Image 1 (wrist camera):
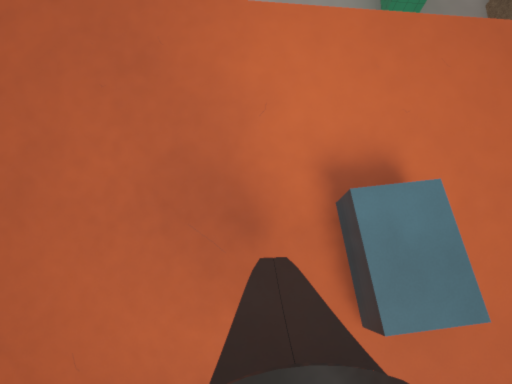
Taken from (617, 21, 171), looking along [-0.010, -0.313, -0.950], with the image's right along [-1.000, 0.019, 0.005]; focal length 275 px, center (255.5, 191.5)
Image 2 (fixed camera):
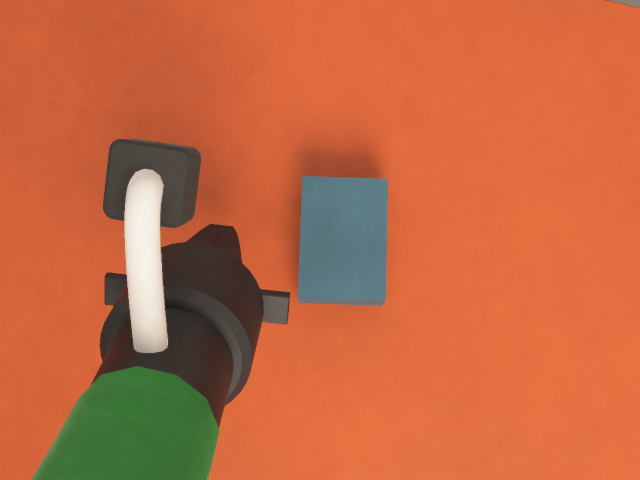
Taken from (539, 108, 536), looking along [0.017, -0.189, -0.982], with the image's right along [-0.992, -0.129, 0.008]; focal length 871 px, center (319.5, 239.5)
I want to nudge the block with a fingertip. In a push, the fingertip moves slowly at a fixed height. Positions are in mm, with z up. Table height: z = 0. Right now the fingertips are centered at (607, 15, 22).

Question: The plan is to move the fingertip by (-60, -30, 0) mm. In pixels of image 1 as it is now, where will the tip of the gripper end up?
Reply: (378, 211)

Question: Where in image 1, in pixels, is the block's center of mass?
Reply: (401, 253)

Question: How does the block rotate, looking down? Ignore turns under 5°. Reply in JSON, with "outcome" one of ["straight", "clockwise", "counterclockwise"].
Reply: {"outcome": "clockwise"}

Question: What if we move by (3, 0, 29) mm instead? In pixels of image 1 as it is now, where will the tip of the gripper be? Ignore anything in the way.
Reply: (269, 266)

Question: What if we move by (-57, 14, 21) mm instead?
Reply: (406, 296)

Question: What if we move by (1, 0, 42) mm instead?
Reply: (278, 263)
